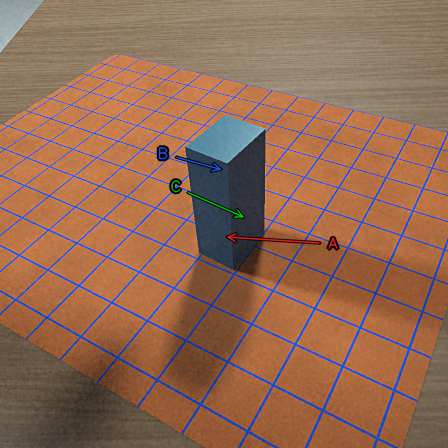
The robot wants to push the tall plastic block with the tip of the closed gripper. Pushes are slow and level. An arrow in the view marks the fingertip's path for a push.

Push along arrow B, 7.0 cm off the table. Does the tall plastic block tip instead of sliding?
Yes.
